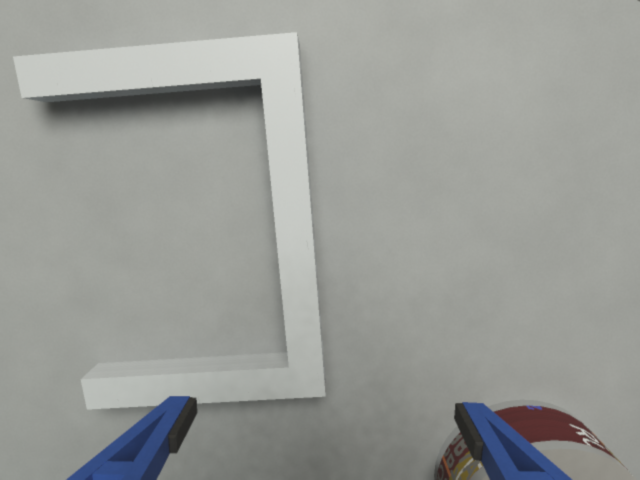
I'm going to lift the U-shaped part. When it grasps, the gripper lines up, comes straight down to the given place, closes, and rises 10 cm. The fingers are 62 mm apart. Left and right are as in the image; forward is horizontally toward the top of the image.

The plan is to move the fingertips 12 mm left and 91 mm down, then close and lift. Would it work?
Yes
